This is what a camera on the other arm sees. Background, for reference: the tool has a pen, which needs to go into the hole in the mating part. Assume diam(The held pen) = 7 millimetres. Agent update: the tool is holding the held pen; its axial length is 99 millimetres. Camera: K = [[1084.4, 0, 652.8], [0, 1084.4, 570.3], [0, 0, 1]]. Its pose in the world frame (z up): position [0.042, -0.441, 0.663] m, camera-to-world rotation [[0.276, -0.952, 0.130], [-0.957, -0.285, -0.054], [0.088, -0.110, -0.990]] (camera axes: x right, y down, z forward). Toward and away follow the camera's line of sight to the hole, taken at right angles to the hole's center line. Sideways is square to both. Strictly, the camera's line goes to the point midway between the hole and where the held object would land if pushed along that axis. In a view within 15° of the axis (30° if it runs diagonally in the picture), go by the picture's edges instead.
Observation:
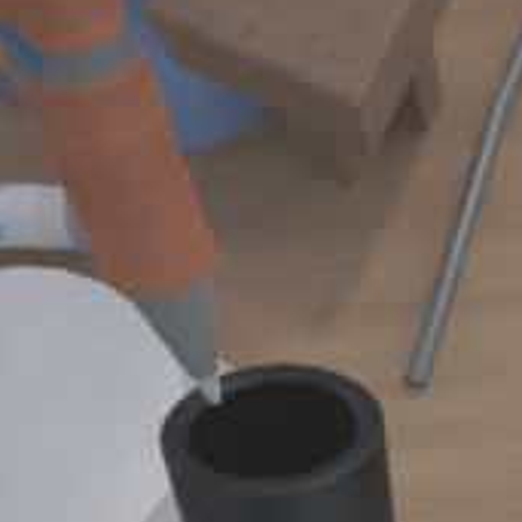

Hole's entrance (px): [273, 421]
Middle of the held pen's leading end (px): [215, 401]
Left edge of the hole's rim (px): [187, 435]
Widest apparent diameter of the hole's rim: 170 px
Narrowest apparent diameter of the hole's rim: 97 px
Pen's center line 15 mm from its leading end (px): [144, 225]
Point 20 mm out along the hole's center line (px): [221, 160]
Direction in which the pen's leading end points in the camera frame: [-0.02, 0.61, 0.79]
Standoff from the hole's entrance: 1 mm
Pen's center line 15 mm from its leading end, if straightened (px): [169, 209]
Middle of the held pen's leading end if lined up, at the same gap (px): [270, 408]
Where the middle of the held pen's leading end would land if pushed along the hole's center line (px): [218, 414]

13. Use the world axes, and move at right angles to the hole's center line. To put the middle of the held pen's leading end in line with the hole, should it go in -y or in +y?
-y

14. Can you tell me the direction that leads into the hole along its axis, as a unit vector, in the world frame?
[-0.61, -0.16, -0.78]

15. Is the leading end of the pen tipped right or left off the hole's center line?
Right

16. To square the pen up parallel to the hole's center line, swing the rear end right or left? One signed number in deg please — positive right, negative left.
6

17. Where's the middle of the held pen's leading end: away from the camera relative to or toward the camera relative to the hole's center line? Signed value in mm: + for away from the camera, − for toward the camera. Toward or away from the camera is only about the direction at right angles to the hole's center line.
2

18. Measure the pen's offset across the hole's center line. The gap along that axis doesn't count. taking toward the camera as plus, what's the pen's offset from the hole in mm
-2 mm

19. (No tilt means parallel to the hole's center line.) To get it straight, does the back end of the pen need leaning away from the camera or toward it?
Away from the camera

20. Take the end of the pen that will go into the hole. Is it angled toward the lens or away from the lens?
Away from the lens

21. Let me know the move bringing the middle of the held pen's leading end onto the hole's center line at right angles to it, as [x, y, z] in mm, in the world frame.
[0.6, -4.1, 0.4]
